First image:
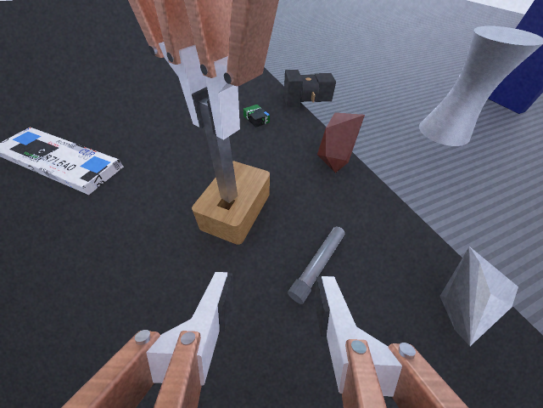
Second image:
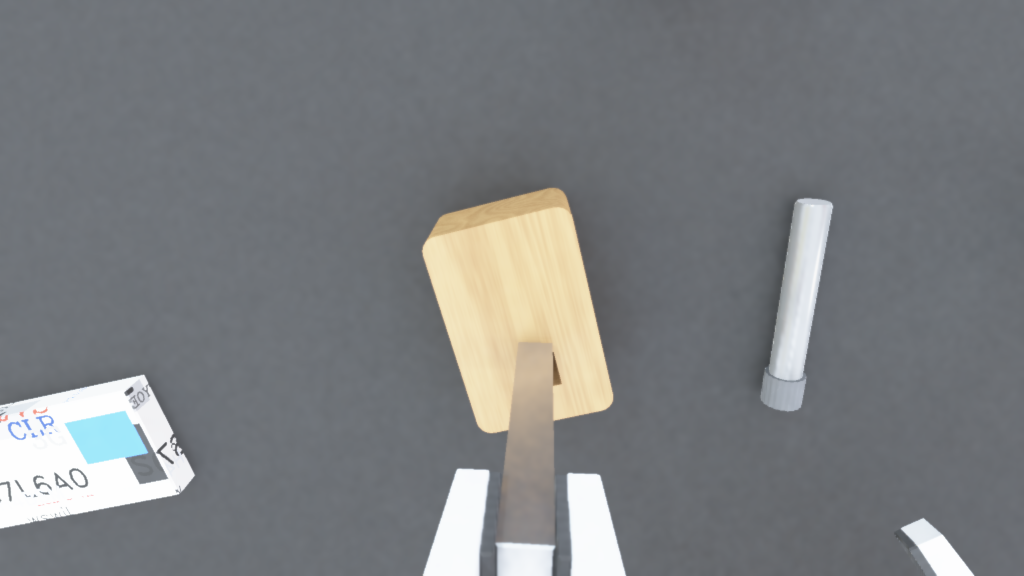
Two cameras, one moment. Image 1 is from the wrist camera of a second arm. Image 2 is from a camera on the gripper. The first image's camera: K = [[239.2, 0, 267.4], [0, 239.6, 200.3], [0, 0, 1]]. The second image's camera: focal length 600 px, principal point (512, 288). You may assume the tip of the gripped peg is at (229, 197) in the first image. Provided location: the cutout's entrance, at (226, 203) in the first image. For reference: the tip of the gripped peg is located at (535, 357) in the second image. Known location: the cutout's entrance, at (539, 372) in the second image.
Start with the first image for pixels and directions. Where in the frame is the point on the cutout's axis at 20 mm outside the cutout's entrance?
(222, 185)
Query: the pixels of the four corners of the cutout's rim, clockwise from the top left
(223, 196), (235, 200), (228, 210), (216, 205)
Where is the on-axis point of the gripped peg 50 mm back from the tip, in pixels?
(219, 145)
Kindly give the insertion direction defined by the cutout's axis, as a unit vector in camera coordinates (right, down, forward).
[-0.01, 0.64, 0.77]
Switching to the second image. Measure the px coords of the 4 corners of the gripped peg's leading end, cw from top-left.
(519, 342), (551, 343), (549, 371), (519, 370)
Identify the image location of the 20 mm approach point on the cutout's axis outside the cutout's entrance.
(541, 407)
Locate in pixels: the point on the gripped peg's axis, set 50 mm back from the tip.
(529, 459)
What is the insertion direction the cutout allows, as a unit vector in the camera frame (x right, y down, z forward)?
[0.02, -0.35, 0.94]
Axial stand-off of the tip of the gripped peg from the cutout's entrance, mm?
1.1 mm
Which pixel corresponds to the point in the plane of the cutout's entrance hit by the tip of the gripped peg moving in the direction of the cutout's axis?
(534, 355)
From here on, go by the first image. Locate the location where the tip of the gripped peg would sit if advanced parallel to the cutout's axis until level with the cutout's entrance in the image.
(229, 198)
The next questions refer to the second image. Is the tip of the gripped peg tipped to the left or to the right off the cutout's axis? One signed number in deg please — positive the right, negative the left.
1.9
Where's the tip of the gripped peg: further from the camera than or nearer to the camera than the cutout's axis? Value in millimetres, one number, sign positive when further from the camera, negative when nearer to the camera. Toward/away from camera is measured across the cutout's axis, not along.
-5.5
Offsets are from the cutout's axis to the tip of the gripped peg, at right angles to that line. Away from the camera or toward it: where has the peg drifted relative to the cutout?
Toward it
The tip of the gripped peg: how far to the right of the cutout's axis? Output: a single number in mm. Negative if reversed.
-1.3
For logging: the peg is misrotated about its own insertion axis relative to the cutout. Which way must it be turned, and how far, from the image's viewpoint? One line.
counterclockwise 15.3 degrees
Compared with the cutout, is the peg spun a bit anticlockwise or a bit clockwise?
clockwise
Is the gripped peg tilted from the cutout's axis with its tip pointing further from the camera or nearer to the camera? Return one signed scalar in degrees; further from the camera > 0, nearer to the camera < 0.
0.9
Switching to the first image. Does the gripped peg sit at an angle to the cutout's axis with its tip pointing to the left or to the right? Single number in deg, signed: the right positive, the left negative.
0.5
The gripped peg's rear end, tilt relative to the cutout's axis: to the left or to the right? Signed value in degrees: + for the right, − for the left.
-0.5
